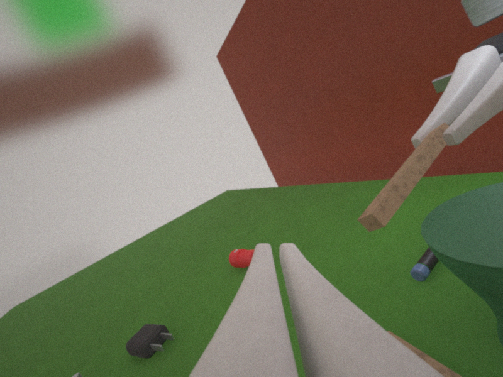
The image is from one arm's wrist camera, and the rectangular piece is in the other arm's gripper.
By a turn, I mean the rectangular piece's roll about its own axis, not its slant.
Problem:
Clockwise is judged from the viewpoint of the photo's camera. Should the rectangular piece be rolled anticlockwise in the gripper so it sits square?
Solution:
no

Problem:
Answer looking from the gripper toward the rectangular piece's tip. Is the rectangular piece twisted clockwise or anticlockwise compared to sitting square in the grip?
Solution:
clockwise

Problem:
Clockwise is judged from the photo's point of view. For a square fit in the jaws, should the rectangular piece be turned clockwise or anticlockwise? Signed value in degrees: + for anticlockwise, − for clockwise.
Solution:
-21

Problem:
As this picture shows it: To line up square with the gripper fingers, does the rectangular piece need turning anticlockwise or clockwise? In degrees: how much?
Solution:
clockwise, 21°
